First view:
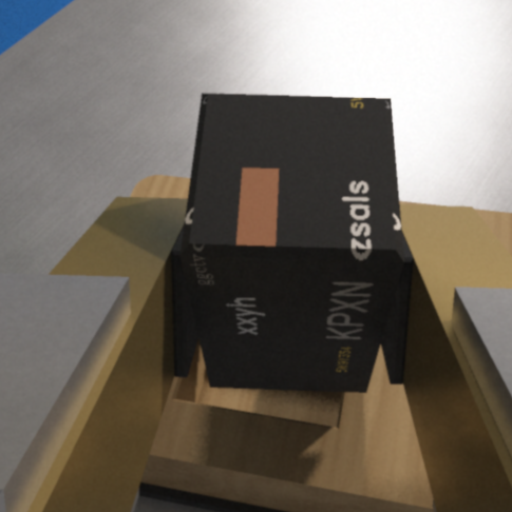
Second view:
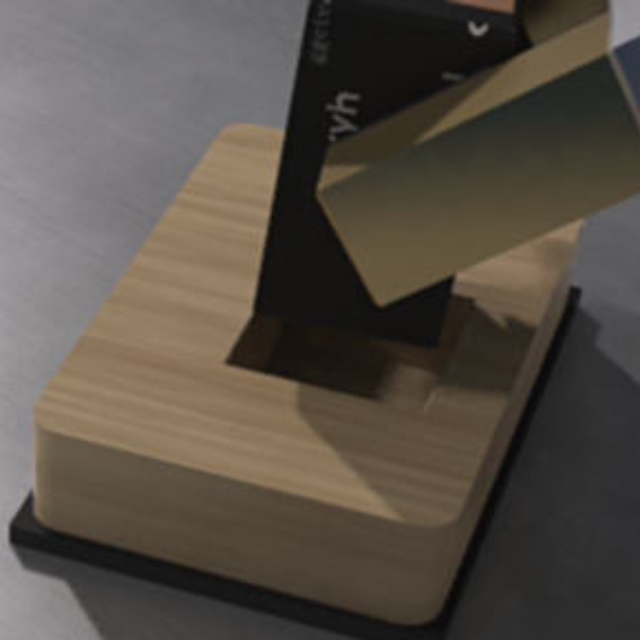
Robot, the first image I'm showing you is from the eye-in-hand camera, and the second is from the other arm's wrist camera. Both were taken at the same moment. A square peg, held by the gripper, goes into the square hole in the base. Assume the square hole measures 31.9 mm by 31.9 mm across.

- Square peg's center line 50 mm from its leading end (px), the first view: (294, 168)
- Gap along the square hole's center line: 5 mm
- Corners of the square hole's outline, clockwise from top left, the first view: (217, 264), (360, 283), (336, 425), (174, 397)
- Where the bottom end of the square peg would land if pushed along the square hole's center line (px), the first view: (291, 333)
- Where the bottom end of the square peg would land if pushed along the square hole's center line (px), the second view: (349, 315)
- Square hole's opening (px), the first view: (271, 338)
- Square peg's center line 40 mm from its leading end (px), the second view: (405, 49)
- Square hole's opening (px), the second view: (352, 331)
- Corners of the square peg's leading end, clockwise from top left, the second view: (281, 235), (440, 266), (428, 349), (259, 315)
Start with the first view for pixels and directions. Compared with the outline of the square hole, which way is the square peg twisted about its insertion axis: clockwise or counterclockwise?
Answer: It's twisted counterclockwise.
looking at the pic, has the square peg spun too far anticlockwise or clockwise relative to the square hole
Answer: anticlockwise
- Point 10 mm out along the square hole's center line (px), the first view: (266, 313)
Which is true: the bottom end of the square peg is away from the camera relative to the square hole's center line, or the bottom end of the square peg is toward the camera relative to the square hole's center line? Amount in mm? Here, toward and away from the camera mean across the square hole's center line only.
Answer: 0 mm
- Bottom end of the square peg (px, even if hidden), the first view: (290, 321)
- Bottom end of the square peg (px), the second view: (352, 290)
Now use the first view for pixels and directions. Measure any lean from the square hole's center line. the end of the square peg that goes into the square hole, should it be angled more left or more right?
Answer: right
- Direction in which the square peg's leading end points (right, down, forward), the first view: [0.00, 0.57, 0.82]
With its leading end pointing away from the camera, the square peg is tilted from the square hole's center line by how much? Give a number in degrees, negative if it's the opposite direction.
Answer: +5.1
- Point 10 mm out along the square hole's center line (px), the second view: (360, 277)
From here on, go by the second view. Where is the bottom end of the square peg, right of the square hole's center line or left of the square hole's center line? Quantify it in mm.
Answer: Left, 1 mm
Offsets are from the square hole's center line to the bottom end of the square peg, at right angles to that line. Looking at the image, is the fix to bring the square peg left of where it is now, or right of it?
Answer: The fix is to bring it right.
